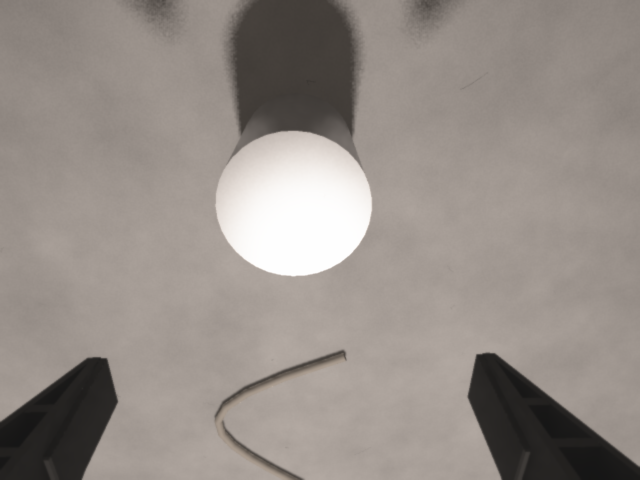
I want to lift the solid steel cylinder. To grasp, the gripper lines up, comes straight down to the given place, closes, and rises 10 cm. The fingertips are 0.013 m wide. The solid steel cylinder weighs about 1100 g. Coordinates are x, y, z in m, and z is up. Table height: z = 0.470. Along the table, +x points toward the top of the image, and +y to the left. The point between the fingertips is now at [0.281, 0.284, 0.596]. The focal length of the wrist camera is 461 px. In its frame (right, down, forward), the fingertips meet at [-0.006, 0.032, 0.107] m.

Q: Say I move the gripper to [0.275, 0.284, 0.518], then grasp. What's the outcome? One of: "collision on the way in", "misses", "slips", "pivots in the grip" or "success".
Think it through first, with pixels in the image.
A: Open fingertips: [192, 246] and [406, 245]
Their height above the table: 0.048 m
Way in: clear.
The fingers overlap it by 0.021 m from their tips.
They meet a corner or a slope.
That's too steep for friction to hold.
Answer: slips
